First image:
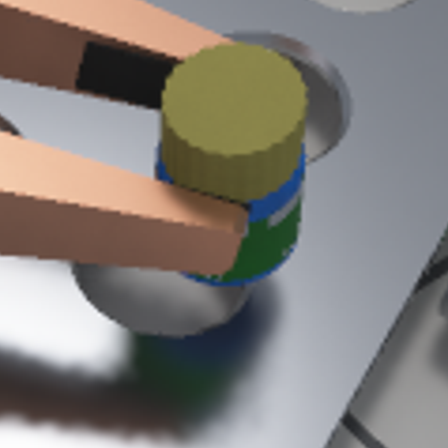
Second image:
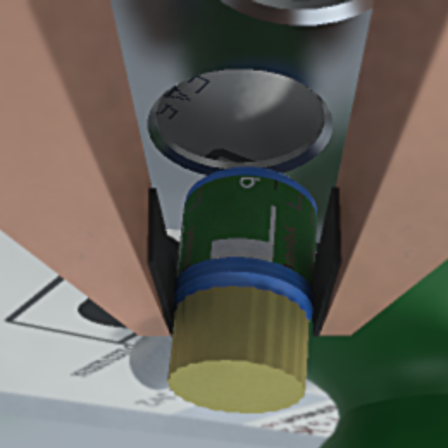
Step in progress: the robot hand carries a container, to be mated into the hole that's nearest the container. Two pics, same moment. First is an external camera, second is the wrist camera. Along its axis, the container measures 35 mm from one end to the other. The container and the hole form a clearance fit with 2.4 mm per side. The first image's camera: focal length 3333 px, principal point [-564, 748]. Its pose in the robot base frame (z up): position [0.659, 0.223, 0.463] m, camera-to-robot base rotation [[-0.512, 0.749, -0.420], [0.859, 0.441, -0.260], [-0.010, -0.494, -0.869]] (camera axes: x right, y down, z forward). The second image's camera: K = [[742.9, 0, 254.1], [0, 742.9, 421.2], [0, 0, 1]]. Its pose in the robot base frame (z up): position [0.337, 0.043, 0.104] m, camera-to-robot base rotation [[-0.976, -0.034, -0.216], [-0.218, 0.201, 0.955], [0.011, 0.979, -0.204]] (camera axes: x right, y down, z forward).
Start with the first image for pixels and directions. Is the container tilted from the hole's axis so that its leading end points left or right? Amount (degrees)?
right, 8.2°
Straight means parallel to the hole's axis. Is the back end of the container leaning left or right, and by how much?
Left, 8.2°
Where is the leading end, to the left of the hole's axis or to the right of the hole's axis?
right
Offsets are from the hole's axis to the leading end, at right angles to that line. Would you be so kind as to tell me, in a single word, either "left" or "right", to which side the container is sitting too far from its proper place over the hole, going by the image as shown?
right
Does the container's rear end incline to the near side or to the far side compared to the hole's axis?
near side
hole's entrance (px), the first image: [162, 262]
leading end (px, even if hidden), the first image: [225, 235]
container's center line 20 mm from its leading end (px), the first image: [230, 158]
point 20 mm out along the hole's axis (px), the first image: [185, 182]
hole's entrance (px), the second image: [240, 131]
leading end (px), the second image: [251, 202]
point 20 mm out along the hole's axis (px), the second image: [241, 246]
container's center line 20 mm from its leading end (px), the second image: [243, 305]
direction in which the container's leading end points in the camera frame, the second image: [0.07, -0.94, 0.34]
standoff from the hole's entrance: 8 mm
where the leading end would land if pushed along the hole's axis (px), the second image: [251, 159]
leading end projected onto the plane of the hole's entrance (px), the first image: [215, 266]
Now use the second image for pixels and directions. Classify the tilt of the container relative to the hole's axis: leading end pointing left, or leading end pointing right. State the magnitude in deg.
right, 4.5°
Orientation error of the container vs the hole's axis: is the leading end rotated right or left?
right
